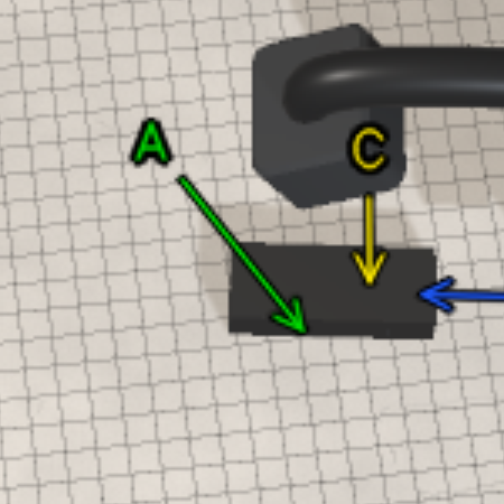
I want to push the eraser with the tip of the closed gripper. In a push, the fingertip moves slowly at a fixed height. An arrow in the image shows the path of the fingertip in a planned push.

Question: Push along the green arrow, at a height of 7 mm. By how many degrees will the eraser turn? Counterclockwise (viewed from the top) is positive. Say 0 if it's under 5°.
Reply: 56
